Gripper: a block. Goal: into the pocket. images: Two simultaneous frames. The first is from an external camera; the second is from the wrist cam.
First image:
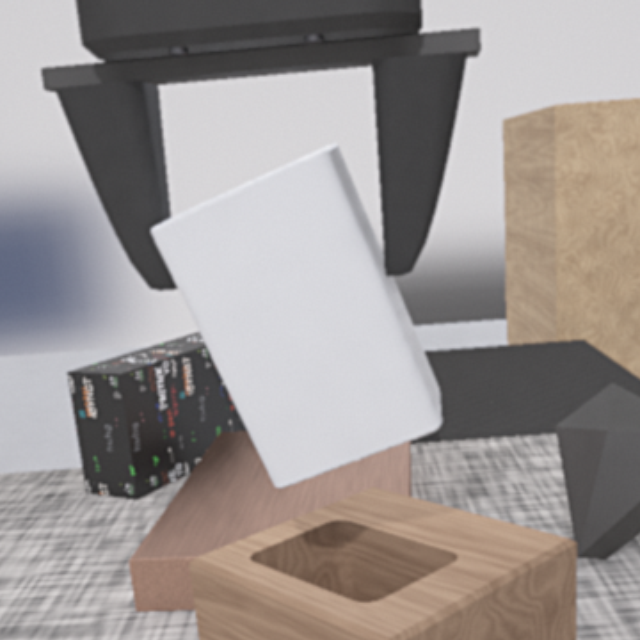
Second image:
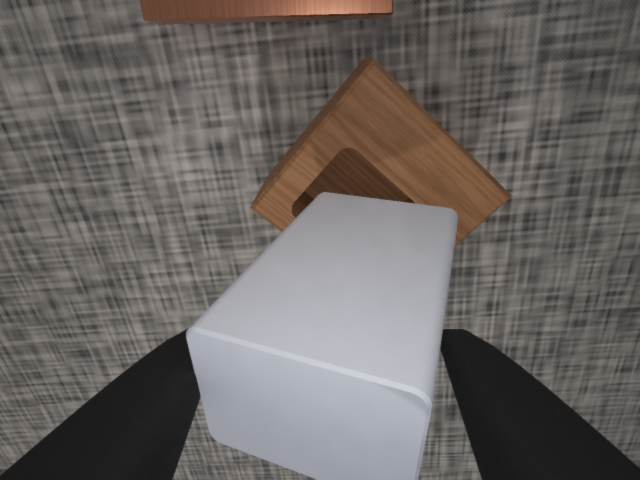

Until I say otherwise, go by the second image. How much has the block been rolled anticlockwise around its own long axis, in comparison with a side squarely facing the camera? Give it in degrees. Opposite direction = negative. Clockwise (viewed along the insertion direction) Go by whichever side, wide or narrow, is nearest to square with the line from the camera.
17.9

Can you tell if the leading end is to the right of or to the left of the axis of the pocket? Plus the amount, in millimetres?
Right, 5.6 mm

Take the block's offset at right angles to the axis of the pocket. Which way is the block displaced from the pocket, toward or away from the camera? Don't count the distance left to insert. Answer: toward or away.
toward

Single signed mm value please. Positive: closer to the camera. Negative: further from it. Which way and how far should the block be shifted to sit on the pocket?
-1.2

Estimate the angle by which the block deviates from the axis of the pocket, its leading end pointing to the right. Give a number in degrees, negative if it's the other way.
19.3

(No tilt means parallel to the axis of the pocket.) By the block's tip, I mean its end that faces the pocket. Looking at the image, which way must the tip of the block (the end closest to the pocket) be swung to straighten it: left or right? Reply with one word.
left

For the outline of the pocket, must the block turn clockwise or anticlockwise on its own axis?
Clockwise
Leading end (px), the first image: (360, 437)
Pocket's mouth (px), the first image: (351, 556)
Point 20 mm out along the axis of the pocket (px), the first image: (347, 496)
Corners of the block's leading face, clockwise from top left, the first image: (293, 445), (437, 389), (440, 429), (276, 490)
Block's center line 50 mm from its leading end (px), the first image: (292, 285)
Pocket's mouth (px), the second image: (360, 215)
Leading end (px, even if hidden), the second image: (380, 245)
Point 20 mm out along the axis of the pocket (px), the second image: (363, 232)
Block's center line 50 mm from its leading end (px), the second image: (341, 330)
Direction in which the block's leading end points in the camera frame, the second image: [0.35, -0.46, 0.82]
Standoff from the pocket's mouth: 37.6 mm
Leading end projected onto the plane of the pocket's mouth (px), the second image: (371, 210)
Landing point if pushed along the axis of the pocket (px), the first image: (368, 553)
